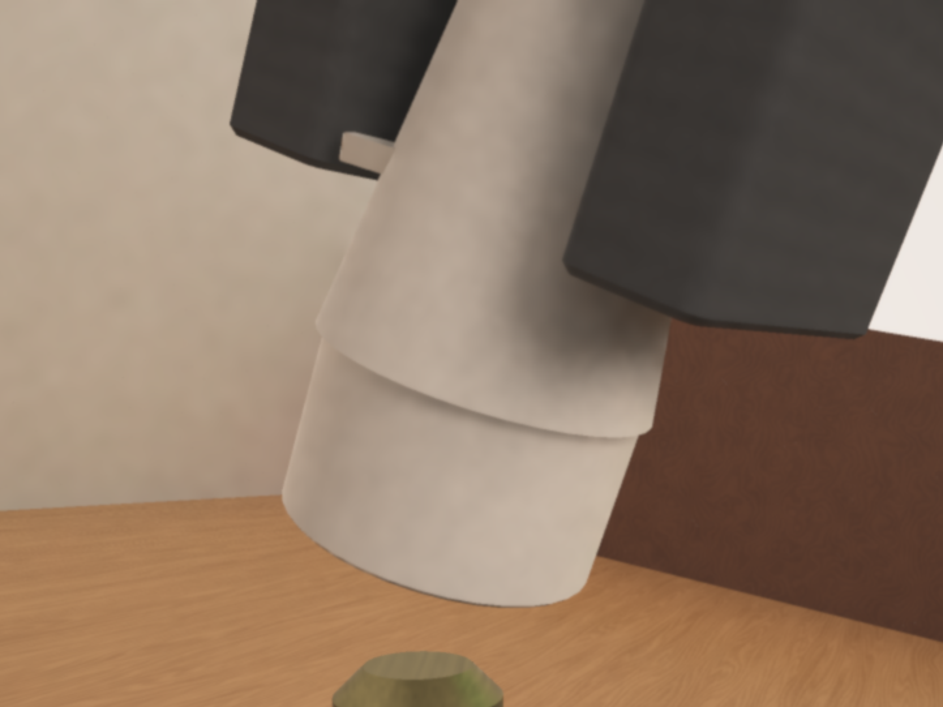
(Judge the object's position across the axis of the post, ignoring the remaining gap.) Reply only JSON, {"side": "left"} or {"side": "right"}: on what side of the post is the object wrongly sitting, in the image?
{"side": "right"}
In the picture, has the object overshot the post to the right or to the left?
It has overshot to the right.
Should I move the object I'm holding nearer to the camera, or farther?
I should move it farther.
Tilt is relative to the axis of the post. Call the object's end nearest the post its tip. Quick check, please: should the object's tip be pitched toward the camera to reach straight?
Yes
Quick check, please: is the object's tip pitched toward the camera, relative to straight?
No
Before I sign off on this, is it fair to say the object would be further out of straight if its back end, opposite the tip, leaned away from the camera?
No
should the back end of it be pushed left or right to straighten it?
left
